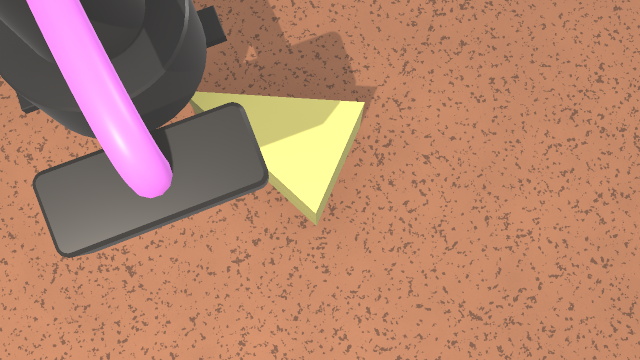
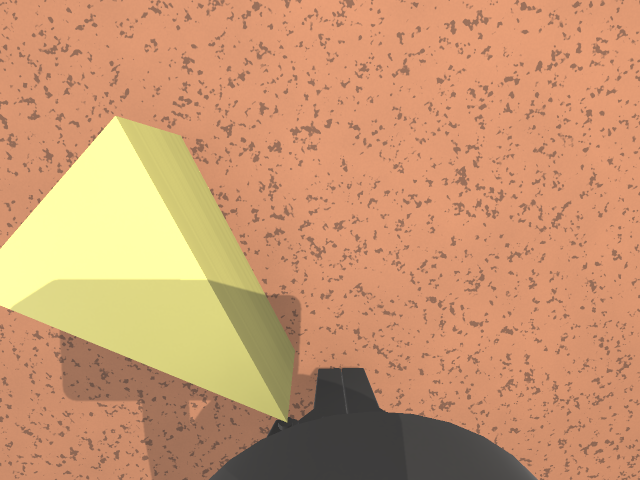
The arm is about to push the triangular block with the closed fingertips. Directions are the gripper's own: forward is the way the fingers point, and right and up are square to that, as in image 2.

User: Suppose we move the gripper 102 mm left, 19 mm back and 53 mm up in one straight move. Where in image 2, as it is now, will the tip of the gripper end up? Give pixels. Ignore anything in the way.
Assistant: [40, 277]

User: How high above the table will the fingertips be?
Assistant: 24 mm

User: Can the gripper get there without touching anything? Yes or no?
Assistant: No

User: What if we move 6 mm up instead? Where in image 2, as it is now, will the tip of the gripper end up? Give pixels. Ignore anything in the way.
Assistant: [341, 369]
